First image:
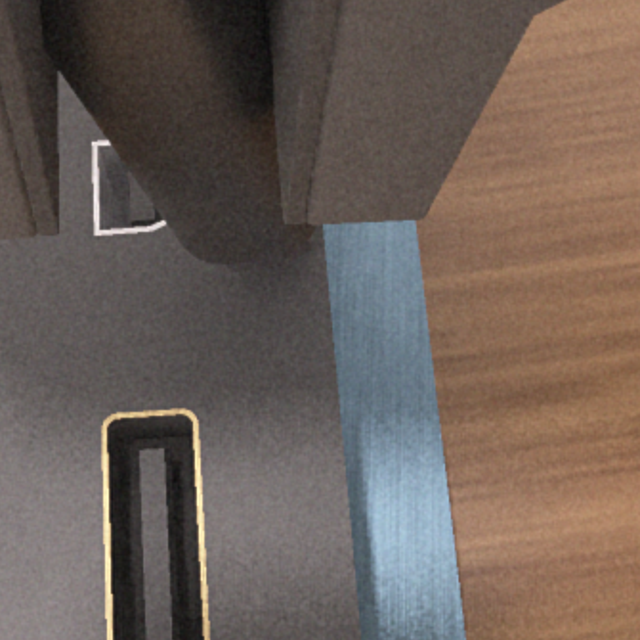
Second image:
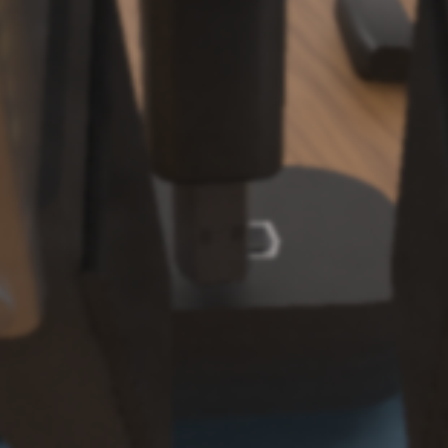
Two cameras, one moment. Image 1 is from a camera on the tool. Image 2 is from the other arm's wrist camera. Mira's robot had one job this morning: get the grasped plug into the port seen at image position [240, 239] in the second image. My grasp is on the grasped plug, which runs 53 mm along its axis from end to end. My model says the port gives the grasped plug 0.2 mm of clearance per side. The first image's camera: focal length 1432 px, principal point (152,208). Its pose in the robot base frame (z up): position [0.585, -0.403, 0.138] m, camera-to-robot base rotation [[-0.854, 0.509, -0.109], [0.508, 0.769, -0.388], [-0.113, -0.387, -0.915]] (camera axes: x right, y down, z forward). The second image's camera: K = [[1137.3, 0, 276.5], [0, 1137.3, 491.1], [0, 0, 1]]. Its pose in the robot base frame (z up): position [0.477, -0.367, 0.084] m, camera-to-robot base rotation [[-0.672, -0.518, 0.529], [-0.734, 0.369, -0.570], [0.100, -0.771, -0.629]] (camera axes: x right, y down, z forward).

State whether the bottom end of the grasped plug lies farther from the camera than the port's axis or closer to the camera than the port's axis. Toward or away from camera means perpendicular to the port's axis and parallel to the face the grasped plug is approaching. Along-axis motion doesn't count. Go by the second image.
Closer

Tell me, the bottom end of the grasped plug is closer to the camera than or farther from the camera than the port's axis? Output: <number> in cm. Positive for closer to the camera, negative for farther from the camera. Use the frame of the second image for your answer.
1.25

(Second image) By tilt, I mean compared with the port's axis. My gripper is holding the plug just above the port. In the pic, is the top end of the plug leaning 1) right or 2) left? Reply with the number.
2

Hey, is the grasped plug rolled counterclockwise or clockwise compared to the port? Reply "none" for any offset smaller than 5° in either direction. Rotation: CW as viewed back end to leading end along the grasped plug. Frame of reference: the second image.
none

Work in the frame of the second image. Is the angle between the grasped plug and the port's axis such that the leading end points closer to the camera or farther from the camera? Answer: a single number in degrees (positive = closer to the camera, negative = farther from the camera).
6

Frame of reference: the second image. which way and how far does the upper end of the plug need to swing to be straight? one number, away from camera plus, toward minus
-6°

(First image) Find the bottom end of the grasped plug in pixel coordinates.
(268,225)

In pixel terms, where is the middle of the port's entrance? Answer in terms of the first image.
(140,184)

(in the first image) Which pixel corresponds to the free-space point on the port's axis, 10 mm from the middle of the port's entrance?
(126,136)

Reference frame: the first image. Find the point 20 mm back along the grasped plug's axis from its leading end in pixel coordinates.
(226,139)

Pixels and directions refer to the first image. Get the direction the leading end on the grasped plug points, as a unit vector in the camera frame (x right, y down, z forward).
[0.23, 0.33, 0.91]

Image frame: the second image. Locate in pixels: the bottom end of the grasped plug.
(214,272)

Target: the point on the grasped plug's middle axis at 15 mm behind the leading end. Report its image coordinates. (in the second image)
(213,139)

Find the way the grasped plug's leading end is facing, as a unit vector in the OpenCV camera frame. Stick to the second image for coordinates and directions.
[-0.02, 0.84, 0.54]

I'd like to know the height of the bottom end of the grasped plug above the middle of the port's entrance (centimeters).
0.19

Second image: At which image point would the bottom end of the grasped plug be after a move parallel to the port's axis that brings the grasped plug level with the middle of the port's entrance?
(213,287)

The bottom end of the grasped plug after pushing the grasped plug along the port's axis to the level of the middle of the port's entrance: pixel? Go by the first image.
(269,233)
